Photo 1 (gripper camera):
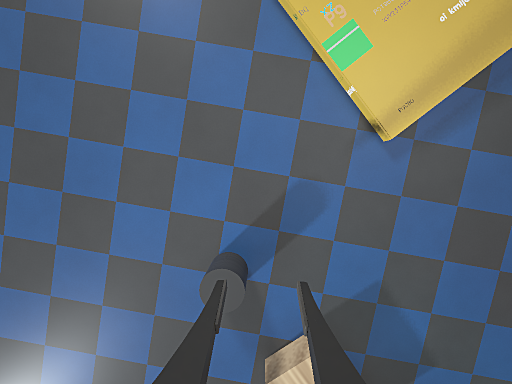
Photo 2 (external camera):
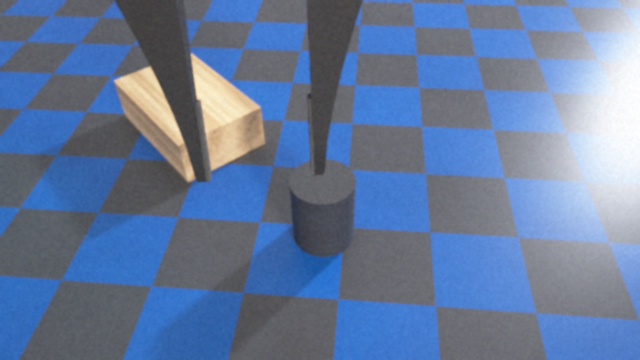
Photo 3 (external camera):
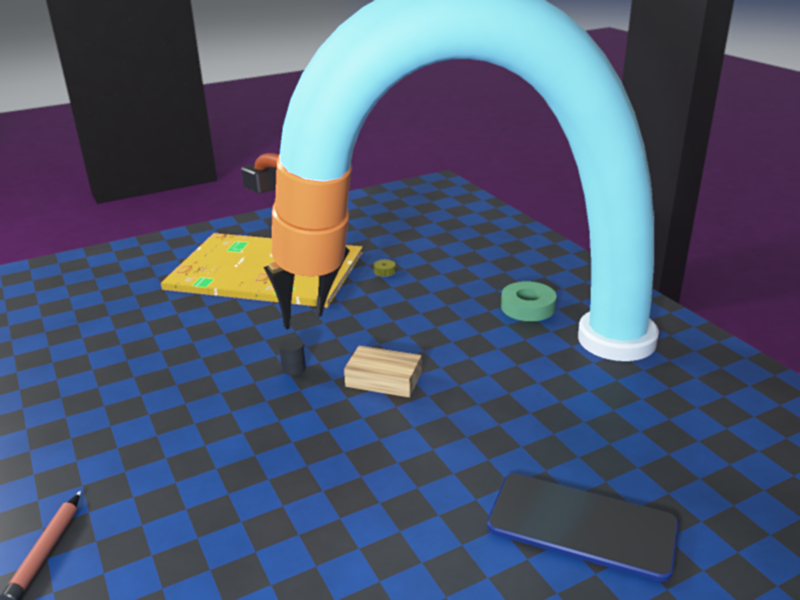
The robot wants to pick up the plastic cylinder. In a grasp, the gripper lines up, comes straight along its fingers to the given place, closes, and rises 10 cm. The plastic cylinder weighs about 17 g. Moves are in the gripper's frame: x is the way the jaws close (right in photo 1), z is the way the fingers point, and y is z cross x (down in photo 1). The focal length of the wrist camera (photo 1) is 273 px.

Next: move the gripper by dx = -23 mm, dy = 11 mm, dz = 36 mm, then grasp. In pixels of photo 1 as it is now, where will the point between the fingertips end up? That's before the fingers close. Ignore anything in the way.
(228, 262)

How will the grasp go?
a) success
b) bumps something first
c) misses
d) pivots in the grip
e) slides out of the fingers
a

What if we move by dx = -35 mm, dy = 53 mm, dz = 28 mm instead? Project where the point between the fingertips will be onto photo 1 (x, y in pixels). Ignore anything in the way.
(210, 318)

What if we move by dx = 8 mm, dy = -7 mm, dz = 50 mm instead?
(273, 229)

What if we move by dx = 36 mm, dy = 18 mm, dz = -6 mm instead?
(329, 320)

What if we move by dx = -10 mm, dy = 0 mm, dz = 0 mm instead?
(243, 284)
